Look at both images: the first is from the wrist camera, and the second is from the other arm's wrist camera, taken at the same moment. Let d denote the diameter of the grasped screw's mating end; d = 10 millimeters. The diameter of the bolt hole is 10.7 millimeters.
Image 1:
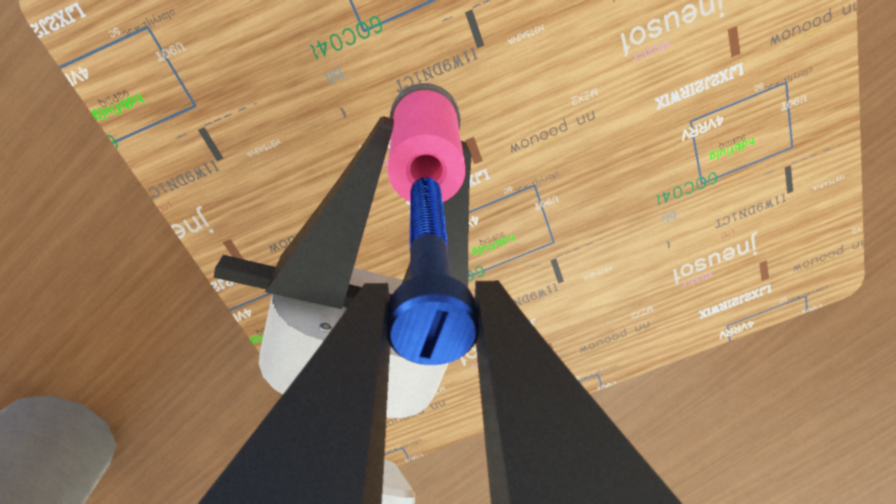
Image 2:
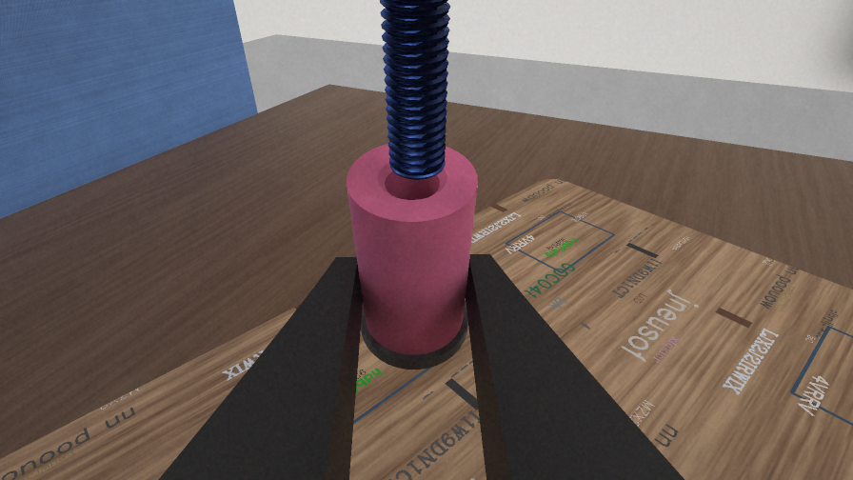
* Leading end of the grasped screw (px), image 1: (425, 190)
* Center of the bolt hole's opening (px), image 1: (426, 171)
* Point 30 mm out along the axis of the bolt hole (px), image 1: (427, 221)
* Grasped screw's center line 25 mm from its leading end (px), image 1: (427, 230)
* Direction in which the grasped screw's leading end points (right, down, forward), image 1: [-0.06, -0.53, 0.84]
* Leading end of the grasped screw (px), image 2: (417, 165)
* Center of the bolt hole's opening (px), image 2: (412, 177)
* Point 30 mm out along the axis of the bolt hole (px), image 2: (409, 12)
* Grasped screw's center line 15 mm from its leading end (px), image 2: (416, 83)
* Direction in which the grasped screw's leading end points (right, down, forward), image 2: [0.00, 0.75, 0.67]
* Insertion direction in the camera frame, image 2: [-0.01, 0.71, 0.71]
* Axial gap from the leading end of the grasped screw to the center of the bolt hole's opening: 6 mm
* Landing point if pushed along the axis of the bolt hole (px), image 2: (417, 190)
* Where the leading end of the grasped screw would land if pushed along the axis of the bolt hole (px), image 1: (425, 182)
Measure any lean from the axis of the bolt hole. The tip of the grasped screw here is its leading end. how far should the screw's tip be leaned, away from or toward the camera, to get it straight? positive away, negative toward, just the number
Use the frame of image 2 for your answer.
+3°
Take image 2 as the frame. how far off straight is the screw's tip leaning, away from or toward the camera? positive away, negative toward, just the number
-3°
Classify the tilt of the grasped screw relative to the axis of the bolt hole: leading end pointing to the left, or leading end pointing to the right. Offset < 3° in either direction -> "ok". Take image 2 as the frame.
ok
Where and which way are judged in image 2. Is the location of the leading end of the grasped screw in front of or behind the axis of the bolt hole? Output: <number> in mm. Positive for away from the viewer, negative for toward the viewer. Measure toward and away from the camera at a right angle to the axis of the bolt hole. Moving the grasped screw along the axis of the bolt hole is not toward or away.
-4
